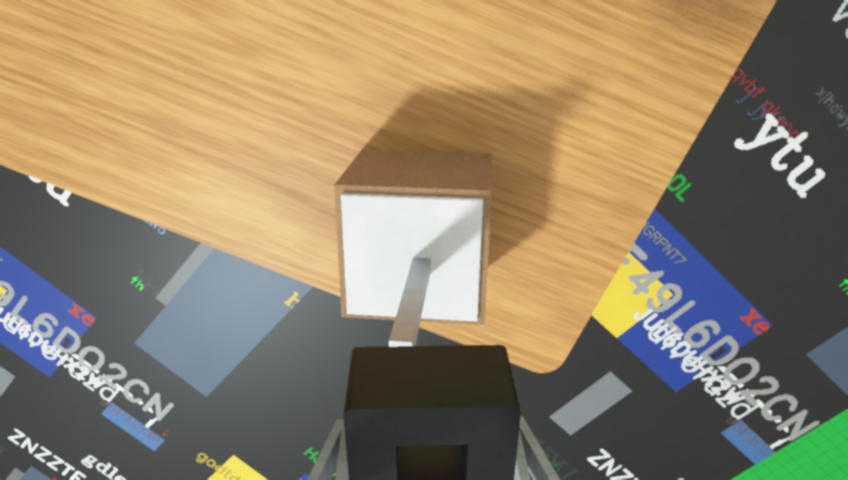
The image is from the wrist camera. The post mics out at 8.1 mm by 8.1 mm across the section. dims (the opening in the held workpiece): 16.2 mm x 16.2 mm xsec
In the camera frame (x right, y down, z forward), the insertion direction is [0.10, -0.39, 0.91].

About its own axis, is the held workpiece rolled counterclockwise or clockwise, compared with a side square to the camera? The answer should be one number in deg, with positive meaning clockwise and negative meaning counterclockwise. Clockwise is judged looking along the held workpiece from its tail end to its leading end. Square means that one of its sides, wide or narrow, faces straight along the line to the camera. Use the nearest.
2
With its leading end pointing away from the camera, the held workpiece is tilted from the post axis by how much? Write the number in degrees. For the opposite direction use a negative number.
-4
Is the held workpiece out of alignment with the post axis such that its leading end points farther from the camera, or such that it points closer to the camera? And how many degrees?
Closer, 4°
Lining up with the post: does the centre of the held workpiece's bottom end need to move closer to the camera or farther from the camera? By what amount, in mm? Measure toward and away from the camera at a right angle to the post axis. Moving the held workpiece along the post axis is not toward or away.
Farther, 21 mm
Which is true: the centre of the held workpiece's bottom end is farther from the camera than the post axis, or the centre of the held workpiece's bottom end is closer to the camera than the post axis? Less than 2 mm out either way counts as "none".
Closer
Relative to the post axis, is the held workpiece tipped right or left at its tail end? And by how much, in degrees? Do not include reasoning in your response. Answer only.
Right, 8°
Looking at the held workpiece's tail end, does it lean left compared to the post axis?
No
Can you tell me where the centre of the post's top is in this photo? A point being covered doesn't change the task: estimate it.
(400, 351)
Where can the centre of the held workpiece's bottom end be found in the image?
(428, 403)
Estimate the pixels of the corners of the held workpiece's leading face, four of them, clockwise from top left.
(350, 346), (507, 343), (498, 454), (358, 457)
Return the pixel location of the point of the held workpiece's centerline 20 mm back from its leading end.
(431, 464)
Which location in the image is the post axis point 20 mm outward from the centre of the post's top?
(391, 386)
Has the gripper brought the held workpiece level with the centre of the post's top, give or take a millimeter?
No
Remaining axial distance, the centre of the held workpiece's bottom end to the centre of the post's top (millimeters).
51 mm
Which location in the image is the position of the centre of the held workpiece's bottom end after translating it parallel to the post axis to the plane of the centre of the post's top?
(443, 307)
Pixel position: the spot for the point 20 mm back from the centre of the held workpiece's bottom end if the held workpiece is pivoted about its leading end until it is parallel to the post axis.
(420, 458)
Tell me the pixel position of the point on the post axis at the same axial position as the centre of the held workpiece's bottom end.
(374, 454)
